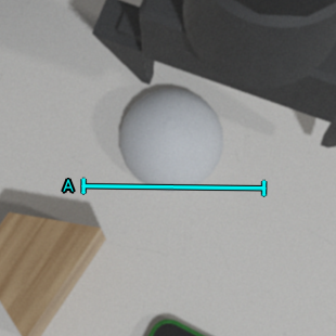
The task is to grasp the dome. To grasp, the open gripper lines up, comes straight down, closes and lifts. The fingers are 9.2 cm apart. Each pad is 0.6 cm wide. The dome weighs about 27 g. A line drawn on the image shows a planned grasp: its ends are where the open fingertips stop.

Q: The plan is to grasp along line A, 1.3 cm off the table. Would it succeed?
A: No
